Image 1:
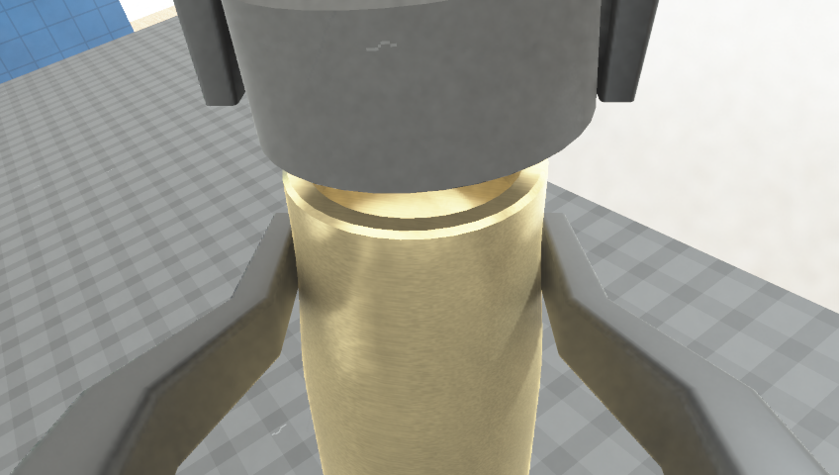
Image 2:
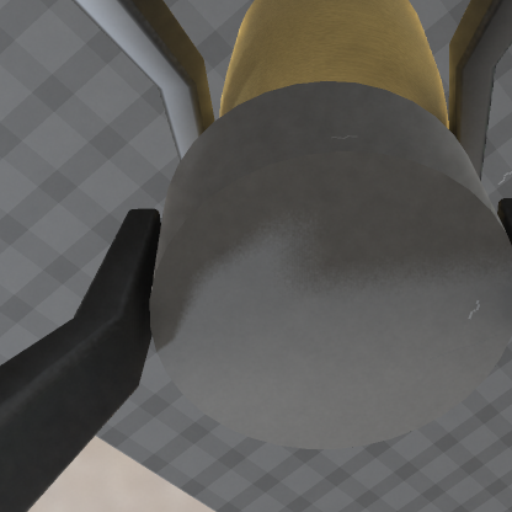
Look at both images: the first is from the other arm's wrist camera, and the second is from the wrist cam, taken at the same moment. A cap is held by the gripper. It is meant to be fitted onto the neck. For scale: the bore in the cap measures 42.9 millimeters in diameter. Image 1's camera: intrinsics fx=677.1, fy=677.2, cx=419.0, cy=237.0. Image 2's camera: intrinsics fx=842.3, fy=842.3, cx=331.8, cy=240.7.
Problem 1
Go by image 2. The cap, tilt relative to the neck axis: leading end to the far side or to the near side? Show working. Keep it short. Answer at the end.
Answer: If it were straight, the cap would be seen about 30° from end-on
It's seen about 32° from end-on
Its rear end leans 32 - 30 = 2° to the far side, so its leading end points to the near side
Answer: Near side
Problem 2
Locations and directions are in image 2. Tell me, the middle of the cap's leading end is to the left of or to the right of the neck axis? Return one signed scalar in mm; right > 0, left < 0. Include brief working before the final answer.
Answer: Leading end at [324, 230], neck at [336, 220]
Gap along the axis ≈ 9.9 mm
Pushed straight on, it lands at [324, 199]
Its miss has a component of 12.2 px left
Scale that way ≈ 6.32 px/mm
Offset = 12.2 / 6.32 = 1.9 mm
Answer: -1.9
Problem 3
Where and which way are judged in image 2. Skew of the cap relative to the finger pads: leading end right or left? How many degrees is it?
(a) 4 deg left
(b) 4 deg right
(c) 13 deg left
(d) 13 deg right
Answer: a
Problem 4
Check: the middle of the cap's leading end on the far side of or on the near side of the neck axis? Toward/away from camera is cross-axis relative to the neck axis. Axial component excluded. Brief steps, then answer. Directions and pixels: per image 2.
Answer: Image 2: leading end at [324, 230], neck at [336, 220]
Image 1: leading end at [424, 107], neck at [414, 154]
Let g be the gap along the axis, d the offset away from image 2's camera, and s the offset to the right in image 2
s ≈ -1.9 mm
In image 2 it looks 1.4 mm out along the axis: 0.48 g + 0.87 d + 0.01 s = 1.4
In image 1 it looks 6.5 mm out along the axis: 0.86 g + 0.51 d + 0.04 s = 6.5
Solving: g = 9.9 mm, d = -3.8 mm
Answer: Near side
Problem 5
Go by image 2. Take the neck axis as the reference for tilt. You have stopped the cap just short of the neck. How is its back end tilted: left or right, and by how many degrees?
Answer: Right, 4°
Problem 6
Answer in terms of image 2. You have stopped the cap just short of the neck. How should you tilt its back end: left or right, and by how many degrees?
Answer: Left, 4°
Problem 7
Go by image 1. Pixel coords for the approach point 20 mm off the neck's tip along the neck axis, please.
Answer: [410, 27]
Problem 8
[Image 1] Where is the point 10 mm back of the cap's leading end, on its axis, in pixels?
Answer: [417, 37]
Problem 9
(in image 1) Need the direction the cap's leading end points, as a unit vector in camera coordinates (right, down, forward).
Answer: [0.10, 0.82, 0.57]
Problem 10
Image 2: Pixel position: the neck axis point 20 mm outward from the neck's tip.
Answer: [339, 290]
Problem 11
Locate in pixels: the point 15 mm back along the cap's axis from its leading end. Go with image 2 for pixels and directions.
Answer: [333, 290]
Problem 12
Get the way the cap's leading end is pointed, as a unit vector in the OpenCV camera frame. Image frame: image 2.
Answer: [-0.09, -0.54, 0.84]
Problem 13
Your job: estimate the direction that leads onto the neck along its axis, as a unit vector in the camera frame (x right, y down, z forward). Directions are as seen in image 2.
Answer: [-0.01, -0.51, 0.86]
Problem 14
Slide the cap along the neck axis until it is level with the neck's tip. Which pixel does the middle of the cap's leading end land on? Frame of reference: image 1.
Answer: [426, 167]
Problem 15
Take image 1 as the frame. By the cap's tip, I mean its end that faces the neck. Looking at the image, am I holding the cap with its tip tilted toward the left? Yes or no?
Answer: No
